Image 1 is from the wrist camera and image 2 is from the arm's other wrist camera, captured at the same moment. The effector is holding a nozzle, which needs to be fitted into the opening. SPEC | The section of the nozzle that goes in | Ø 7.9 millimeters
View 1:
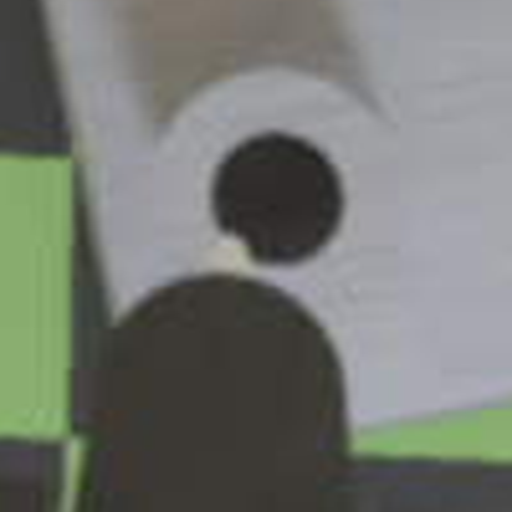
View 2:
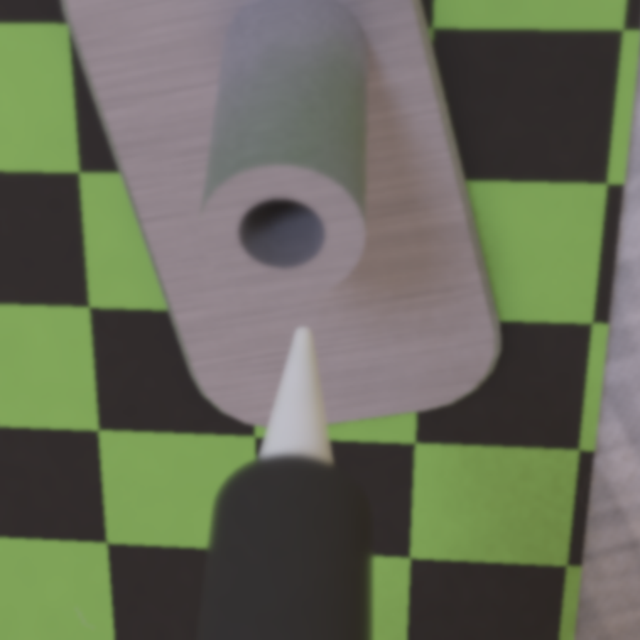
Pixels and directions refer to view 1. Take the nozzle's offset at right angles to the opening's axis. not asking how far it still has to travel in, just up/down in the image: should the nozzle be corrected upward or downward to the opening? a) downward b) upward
b
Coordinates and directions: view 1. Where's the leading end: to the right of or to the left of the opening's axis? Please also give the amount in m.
left, 0.0029 m
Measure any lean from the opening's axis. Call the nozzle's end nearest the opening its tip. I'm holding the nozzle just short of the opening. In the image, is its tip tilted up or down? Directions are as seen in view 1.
Up
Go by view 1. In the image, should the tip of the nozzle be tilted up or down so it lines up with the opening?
down
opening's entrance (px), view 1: x=277, y=199
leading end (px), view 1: x=230, y=247
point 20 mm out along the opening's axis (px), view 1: x=277, y=236
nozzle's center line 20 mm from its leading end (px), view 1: x=224, y=342
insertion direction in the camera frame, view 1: [0.12, 0.09, 0.99]
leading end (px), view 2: x=303, y=334
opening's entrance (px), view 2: x=281, y=233
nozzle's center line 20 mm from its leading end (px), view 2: x=296, y=453
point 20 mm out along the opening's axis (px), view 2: x=272, y=356
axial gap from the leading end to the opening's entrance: 0.0178 m
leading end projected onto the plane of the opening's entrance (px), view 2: x=309, y=225
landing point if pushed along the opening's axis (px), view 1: x=233, y=213
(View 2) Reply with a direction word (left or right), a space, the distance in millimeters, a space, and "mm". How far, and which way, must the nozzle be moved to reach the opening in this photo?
left 2.8 mm
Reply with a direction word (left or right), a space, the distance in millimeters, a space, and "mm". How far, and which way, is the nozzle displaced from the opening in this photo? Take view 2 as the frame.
right 2.8 mm
